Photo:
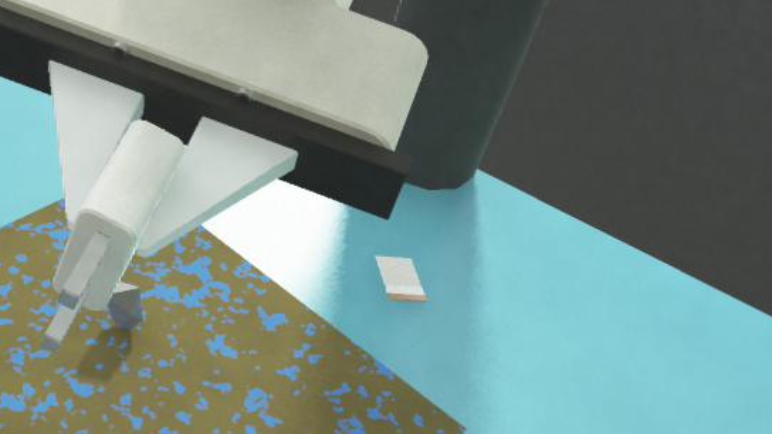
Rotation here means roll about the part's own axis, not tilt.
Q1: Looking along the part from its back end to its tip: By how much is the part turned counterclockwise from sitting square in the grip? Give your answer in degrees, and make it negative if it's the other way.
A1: 12

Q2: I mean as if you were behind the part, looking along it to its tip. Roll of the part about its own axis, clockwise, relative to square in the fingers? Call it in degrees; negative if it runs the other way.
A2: -12

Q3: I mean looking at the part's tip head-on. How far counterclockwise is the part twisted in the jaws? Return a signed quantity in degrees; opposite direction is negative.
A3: -12

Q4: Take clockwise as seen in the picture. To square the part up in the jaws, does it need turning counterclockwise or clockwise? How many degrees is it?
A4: Counterclockwise, 12°
